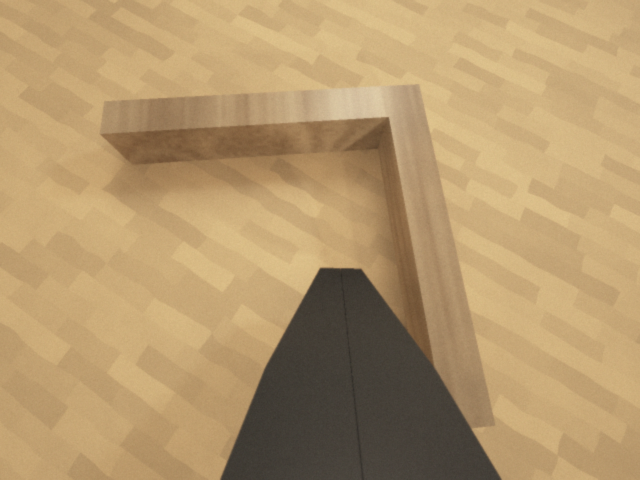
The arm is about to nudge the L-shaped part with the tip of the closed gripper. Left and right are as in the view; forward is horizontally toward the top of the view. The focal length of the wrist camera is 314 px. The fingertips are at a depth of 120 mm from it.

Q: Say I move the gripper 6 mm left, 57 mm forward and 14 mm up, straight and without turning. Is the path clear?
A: Yes.
